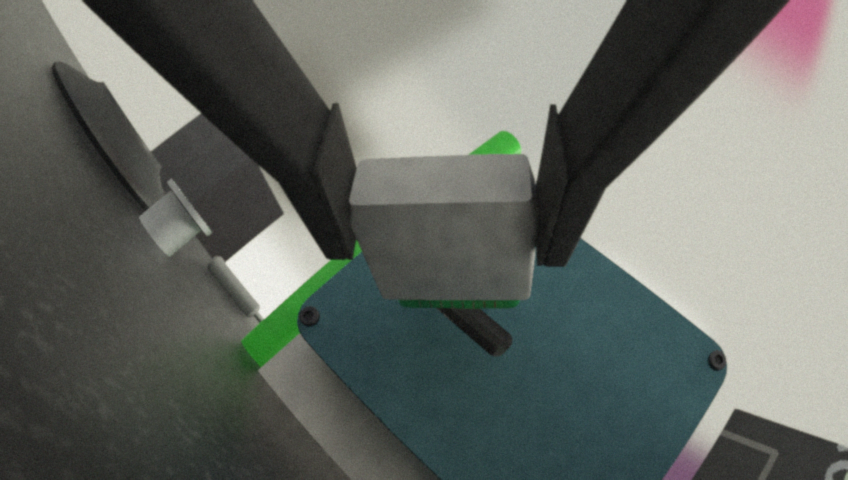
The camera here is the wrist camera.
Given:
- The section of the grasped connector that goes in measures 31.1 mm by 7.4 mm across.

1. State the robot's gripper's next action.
Tilt the grasped connector's tail end 4° to the right and 3° toward the viewer, pivoting on its leading end. Twist it 41° clockwise, as seen from its tail end. Shift the grasped connector 1 mm to the right and 1 mm toward the viewer. Then slide it straight in.

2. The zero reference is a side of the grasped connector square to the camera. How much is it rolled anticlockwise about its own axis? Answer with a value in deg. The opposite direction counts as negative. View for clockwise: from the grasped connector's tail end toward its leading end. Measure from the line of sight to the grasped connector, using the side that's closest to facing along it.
-10
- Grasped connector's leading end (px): [458, 295]
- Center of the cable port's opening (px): [462, 312]
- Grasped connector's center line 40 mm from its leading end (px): [442, 192]
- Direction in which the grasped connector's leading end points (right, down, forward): [0.14, 0.57, 0.81]
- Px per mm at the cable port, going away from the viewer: 3.4
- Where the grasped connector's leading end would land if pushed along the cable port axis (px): [458, 309]
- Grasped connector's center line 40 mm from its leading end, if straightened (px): [456, 202]
